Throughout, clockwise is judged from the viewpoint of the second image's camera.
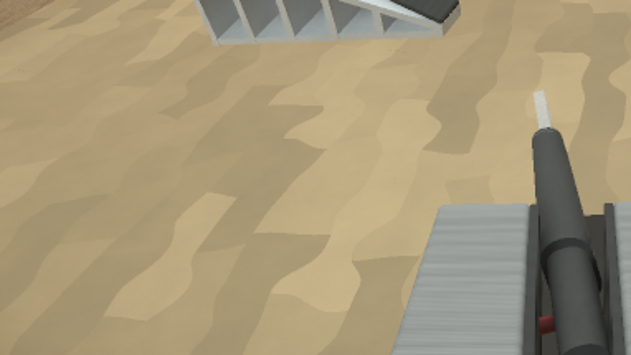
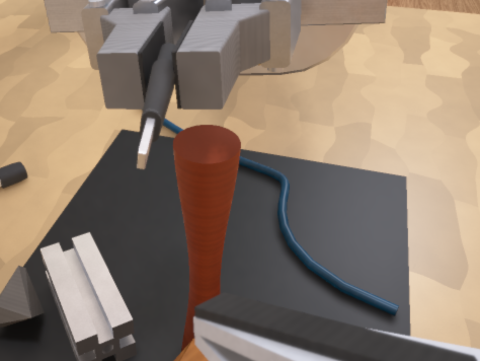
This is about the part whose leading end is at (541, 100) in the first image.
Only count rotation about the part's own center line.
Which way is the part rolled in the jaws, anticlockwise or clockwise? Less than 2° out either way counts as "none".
Clockwise
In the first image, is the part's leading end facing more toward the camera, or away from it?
Away
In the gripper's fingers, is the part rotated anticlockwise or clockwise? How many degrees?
13° clockwise
